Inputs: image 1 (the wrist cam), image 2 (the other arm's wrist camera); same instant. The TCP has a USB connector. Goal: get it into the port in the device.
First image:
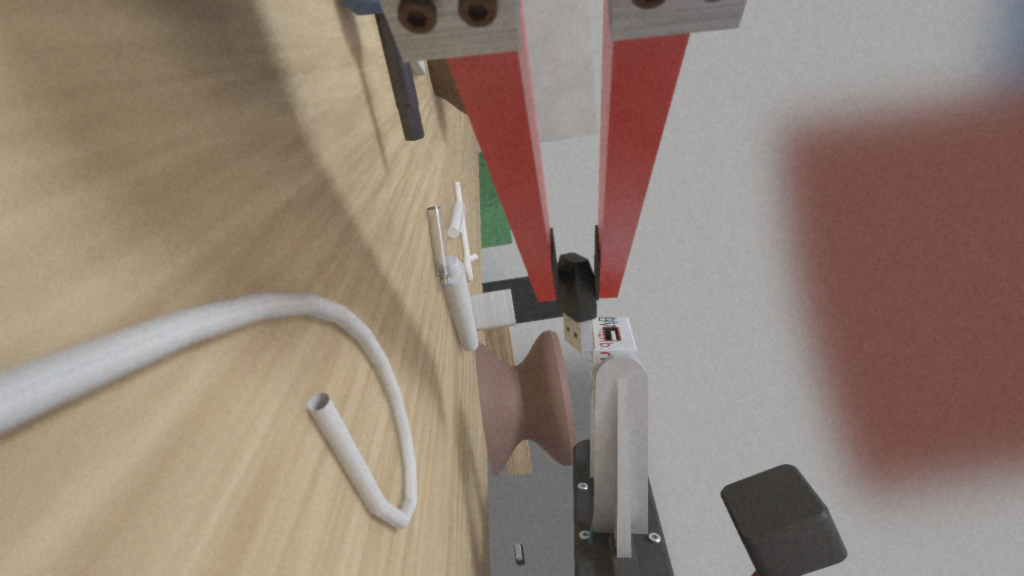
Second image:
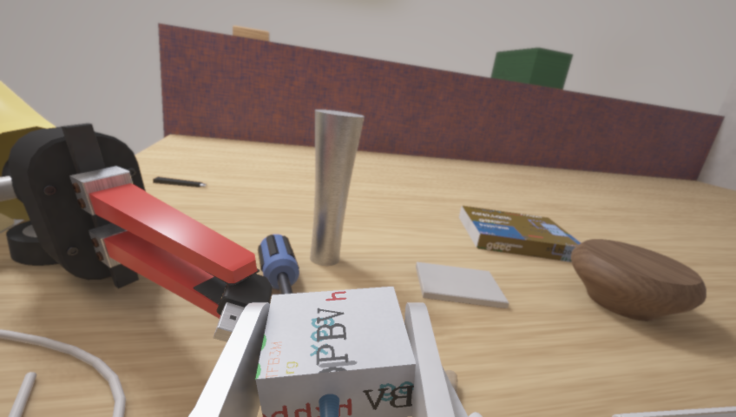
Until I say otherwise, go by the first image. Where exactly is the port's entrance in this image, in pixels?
(611, 333)
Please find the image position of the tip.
(578, 345)
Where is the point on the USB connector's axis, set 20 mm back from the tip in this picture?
(575, 290)
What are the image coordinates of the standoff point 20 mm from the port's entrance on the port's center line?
(612, 285)
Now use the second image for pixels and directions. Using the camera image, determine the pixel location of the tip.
(235, 338)
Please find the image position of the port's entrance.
(327, 314)
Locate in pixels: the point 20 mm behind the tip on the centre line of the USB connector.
(246, 297)
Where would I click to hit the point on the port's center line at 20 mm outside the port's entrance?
(326, 271)
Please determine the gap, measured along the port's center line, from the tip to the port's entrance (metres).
0.0078
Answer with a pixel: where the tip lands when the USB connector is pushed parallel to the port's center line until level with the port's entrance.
(229, 360)
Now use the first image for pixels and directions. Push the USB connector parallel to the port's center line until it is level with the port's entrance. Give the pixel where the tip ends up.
(578, 366)
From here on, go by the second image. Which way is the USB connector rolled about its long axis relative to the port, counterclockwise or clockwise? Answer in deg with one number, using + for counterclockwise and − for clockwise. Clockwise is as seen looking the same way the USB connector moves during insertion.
27.7
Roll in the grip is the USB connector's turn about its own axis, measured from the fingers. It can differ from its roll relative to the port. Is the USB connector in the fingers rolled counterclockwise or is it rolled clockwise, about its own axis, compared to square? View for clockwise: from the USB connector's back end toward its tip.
counterclockwise
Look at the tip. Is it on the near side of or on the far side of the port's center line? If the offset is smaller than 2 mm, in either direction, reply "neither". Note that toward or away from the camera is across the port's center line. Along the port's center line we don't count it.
far side
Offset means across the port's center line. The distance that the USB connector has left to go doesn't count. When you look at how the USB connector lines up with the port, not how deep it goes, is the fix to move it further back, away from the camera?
No
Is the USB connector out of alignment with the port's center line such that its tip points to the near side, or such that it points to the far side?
near side
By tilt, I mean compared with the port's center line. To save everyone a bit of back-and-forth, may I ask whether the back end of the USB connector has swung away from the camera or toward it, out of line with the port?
Away
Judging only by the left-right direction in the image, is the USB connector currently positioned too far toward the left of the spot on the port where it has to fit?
Yes
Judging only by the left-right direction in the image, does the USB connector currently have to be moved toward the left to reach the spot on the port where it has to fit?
No
